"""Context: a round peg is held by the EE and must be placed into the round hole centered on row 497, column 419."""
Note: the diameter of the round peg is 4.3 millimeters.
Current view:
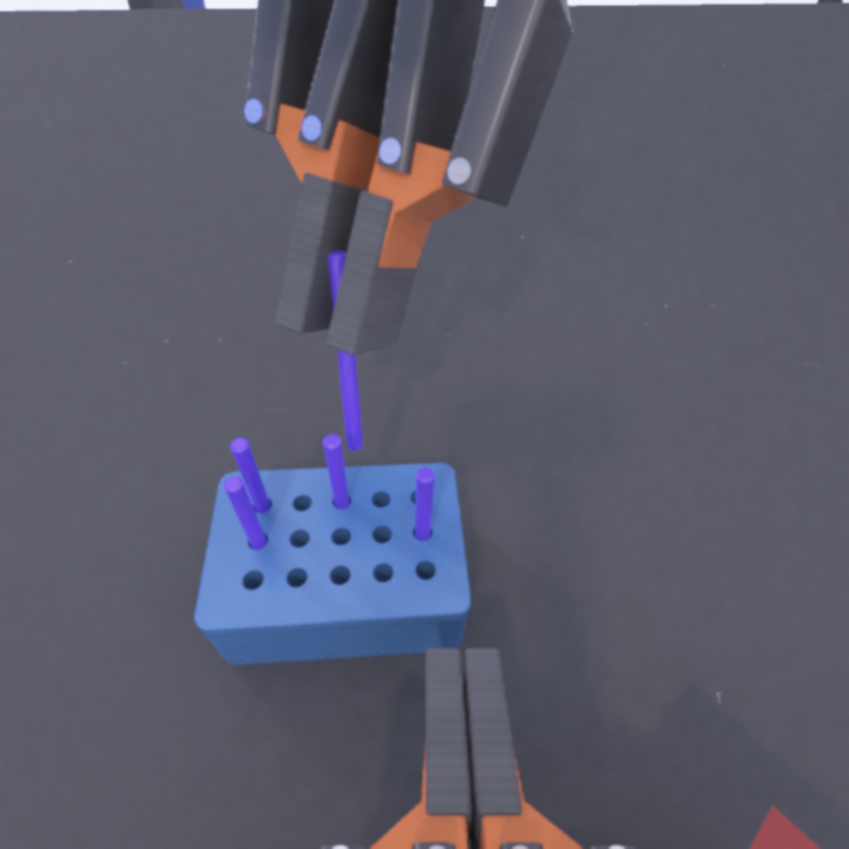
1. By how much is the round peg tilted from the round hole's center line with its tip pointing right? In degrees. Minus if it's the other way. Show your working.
Tip at (355, 447)
50 mm back along its center line: (338, 270)
If it were straight, that would be at (339, 306)
The difference has a component of 2.6 px left
At about 4.55 px/mm, that's 2.6 / 4.55 = 0.6 mm
Its back end leans asin(0.6 / 50) = 1° that way, so its tip points right
Answer: 1
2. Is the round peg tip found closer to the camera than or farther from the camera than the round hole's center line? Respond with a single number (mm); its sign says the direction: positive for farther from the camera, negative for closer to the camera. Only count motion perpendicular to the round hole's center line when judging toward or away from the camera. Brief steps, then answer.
Tip at (355, 447), round hole at (419, 497)
Gap along the axis ≈ 10.8 mm
Pushed straight in, it lands at (357, 469)
Its miss has a component of 31.2 px farther from the camera
Scale that way ≈ 2.91 px/mm
Offset = 31.2 / 2.91 = 10.7 mm
Answer: 10.7
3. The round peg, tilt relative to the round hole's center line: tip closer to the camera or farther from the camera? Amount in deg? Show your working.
If it were straight, the round peg would be seen about 37° from end-on
It's seen about 55° from end-on
Its back end leans 55 - 37 = 18° farther from the camera, so its tip points closer to the camera
Answer: 18° closer
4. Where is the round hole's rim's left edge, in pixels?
(410, 497)
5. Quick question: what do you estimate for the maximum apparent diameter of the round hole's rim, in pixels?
19
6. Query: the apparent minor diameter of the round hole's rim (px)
16
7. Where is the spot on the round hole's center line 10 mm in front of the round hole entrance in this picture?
(420, 478)
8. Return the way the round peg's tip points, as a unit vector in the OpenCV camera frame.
[0.01, 0.84, 0.54]
